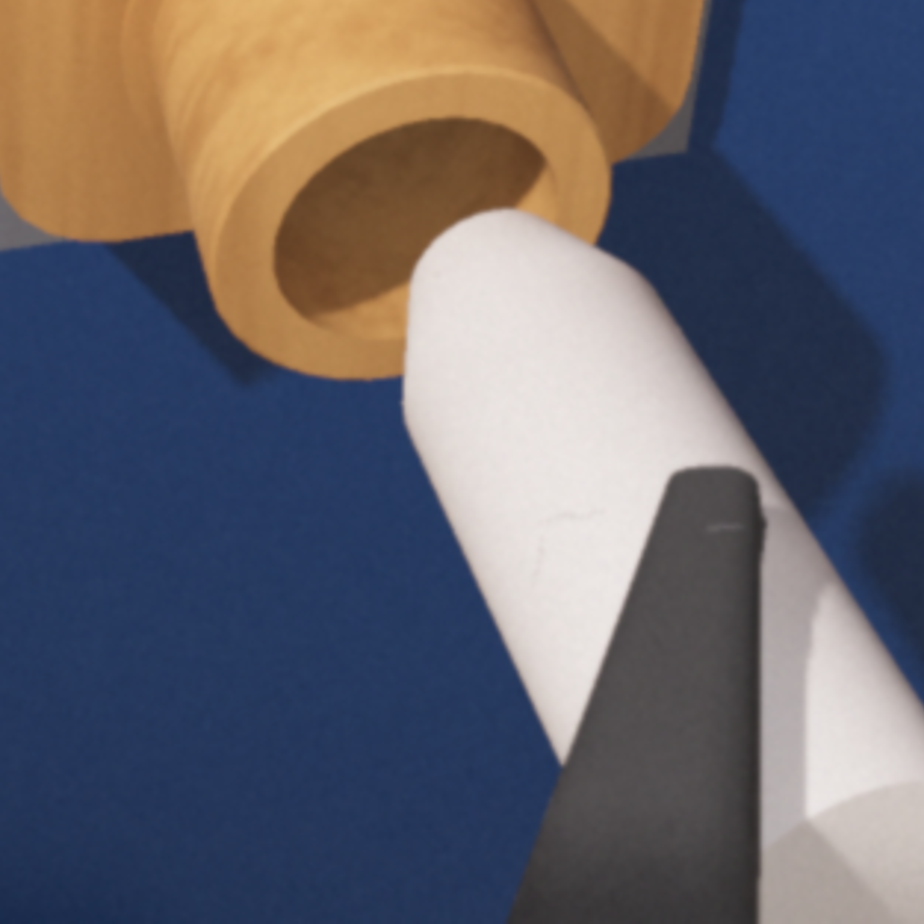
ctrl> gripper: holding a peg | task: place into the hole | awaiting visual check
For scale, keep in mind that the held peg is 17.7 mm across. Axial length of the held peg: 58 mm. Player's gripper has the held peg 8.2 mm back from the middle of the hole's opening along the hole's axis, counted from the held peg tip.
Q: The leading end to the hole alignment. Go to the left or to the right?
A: left
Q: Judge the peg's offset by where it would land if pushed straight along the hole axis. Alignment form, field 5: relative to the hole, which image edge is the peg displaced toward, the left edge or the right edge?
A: Right edge
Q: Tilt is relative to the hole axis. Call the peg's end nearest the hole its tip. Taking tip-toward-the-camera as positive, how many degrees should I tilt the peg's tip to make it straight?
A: 6 degrees
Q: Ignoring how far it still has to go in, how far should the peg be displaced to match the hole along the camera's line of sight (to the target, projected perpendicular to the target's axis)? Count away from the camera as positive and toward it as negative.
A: +1.0 mm
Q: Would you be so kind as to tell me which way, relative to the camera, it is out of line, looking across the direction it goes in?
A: Toward the camera
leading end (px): (489, 278)
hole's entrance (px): (419, 230)
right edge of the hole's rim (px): (554, 173)
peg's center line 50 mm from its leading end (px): (782, 812)
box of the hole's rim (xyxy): [273, 116, 558, 338]
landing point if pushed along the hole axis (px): (458, 202)
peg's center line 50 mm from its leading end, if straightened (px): (745, 902)
